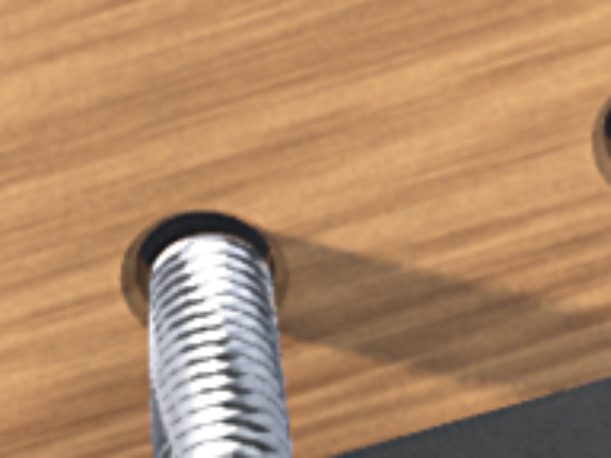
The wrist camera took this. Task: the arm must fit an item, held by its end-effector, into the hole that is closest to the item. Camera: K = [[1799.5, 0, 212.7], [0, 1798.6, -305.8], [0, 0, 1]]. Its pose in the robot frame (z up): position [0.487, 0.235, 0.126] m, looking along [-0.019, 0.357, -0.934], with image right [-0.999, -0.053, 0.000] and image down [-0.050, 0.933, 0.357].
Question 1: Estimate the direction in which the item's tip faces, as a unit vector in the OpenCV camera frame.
[-0.05, -0.36, 0.93]
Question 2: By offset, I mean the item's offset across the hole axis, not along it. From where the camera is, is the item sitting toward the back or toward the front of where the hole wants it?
front
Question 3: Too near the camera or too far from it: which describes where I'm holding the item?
Too near the camera.
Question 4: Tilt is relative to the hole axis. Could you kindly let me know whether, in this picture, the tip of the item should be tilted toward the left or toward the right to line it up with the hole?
The tip should be tilted toward the right.
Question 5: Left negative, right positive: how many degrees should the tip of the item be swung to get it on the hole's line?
3°
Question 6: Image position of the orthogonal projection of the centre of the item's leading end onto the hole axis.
(204, 293)
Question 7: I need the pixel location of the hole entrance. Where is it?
(204, 278)
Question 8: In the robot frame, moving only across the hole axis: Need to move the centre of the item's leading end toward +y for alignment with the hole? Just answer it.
Yes
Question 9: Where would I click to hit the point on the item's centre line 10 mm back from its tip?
(218, 394)
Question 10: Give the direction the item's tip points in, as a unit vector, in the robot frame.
[0.05, 0.00, -1.00]
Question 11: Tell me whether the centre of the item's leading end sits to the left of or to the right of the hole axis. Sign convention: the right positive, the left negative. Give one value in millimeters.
+0.3
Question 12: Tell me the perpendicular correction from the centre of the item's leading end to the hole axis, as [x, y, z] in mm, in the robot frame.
[0.3, 0.9, 0.0]
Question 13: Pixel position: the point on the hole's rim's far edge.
(204, 335)
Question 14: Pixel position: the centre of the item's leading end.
(209, 281)
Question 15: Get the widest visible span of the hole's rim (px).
141 px
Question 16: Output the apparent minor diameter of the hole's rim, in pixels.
115 px
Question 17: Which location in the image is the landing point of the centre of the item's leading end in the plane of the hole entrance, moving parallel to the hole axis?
(209, 267)
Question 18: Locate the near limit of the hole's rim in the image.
(204, 220)
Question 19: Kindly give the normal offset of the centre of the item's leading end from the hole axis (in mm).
1.0 mm
